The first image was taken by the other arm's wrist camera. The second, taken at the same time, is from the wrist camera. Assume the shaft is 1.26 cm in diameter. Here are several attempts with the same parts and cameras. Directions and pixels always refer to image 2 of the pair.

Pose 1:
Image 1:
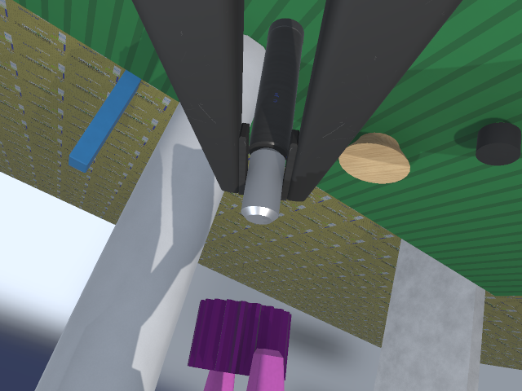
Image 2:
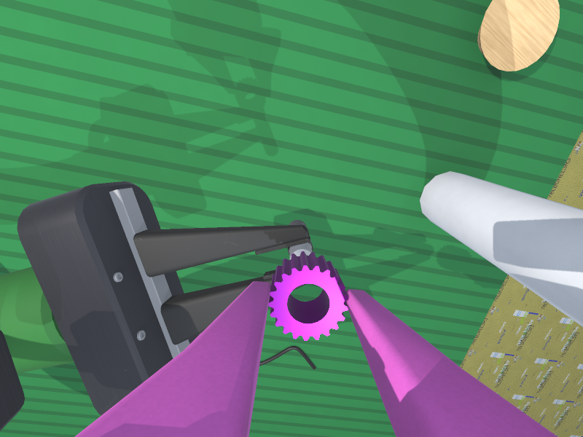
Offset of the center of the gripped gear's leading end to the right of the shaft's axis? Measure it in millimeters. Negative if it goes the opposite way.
0.0
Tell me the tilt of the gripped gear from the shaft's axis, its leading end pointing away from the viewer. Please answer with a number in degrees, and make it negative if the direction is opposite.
0
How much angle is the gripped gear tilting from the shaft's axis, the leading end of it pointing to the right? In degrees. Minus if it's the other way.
0
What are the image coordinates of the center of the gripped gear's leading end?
(305, 284)
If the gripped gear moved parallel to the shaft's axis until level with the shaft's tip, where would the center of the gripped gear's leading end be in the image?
(302, 262)
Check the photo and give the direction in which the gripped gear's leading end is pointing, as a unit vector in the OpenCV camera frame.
[-0.01, -0.16, 0.99]
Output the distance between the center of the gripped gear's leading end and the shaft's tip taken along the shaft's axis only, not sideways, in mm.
28.5 mm

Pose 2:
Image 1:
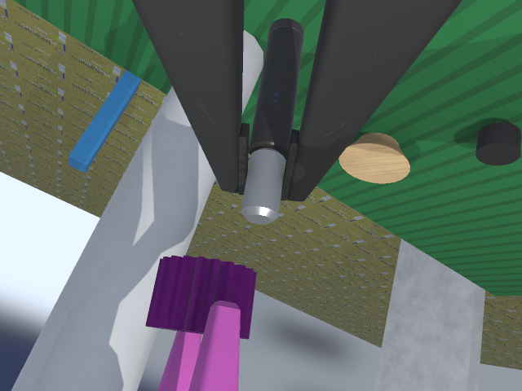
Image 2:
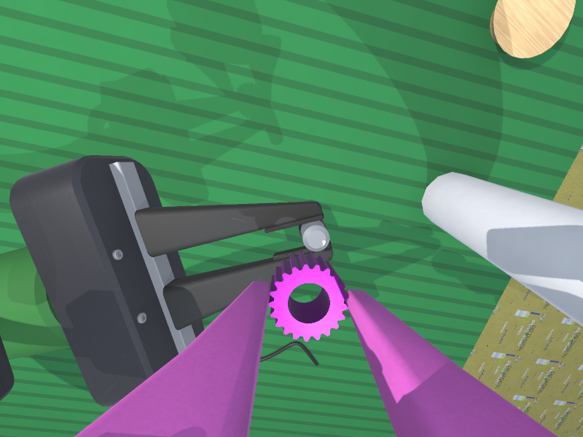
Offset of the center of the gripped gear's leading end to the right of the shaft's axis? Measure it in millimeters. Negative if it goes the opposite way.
-9.9
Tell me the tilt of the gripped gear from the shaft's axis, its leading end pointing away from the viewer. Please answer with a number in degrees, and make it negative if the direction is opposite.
+1
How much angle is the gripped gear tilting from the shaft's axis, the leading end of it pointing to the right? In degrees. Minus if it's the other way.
-3
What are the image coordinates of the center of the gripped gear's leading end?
(304, 285)
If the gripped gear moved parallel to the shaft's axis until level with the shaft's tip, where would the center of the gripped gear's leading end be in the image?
(302, 268)
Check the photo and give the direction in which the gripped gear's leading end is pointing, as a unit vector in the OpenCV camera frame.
[-0.05, -0.12, 0.99]
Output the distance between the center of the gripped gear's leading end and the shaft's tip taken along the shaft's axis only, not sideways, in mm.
20.3 mm

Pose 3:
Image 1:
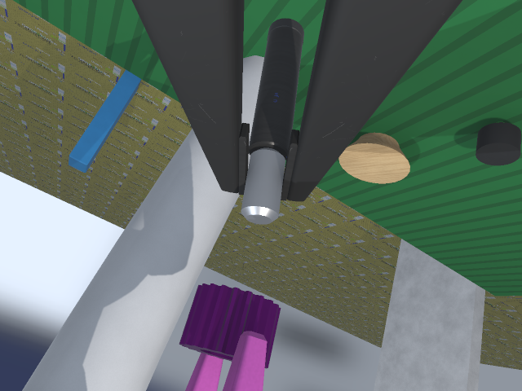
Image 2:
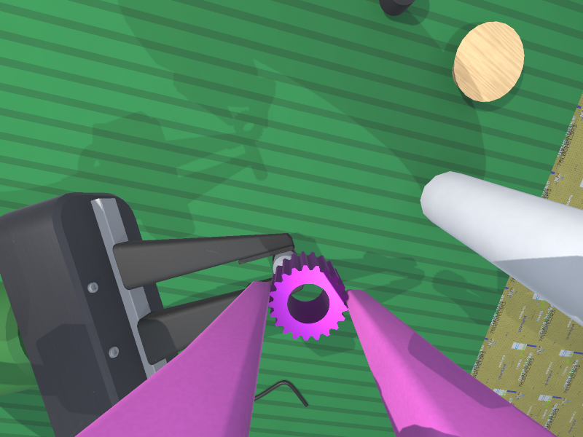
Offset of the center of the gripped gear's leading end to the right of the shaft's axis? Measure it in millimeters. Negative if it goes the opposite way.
+7.5
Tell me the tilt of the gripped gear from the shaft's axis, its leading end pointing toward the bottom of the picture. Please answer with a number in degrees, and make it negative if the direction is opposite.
-7
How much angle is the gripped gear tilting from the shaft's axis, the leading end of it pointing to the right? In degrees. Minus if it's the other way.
+1
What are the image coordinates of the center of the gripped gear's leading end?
(305, 284)
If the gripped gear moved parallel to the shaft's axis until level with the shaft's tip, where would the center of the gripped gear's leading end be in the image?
(301, 270)
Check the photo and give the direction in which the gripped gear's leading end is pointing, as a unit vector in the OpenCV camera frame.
[-0.01, -0.16, 0.99]
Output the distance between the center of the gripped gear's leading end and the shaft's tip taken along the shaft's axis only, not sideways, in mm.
24.9 mm
